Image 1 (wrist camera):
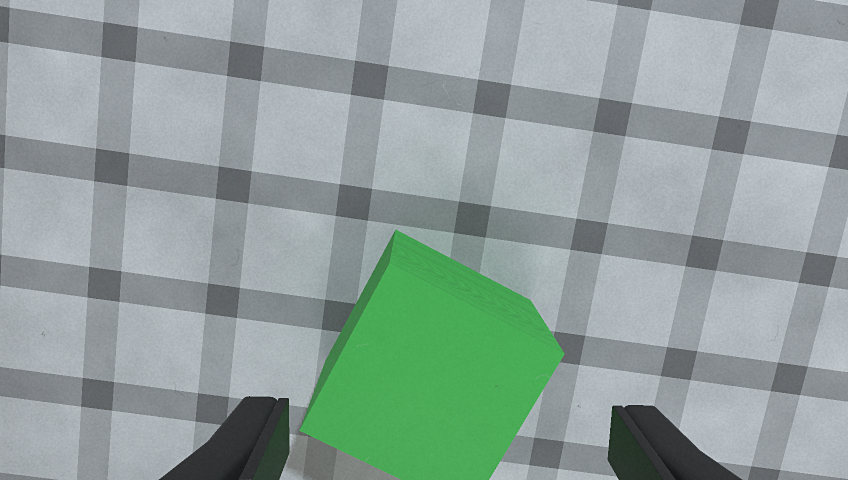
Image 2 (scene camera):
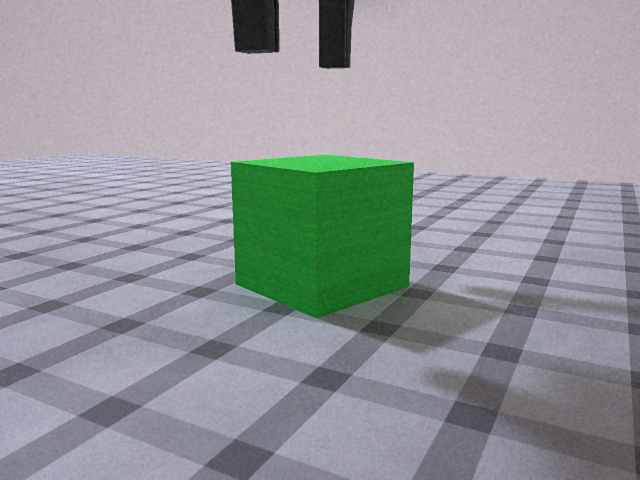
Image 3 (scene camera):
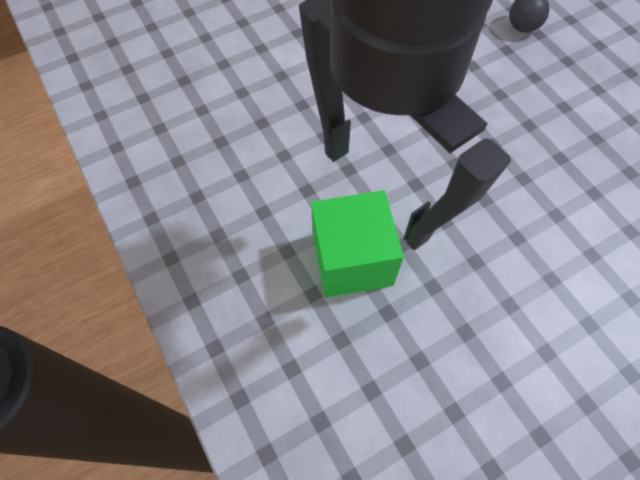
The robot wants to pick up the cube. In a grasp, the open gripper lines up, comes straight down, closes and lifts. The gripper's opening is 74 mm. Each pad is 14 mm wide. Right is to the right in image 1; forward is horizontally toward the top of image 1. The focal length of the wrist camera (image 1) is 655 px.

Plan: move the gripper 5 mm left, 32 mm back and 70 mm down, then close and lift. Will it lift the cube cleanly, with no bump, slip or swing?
No

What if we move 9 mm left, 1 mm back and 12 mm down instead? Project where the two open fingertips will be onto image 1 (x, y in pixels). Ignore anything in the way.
[264, 407] and [560, 413]

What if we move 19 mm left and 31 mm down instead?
[244, 373] and [510, 379]

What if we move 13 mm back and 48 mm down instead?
[320, 394] and [561, 400]

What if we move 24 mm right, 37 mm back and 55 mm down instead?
[401, 455] and [628, 460]

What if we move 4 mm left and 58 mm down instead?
[312, 341] and [544, 347]

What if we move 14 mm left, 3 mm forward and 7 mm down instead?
[235, 400] and [542, 407]
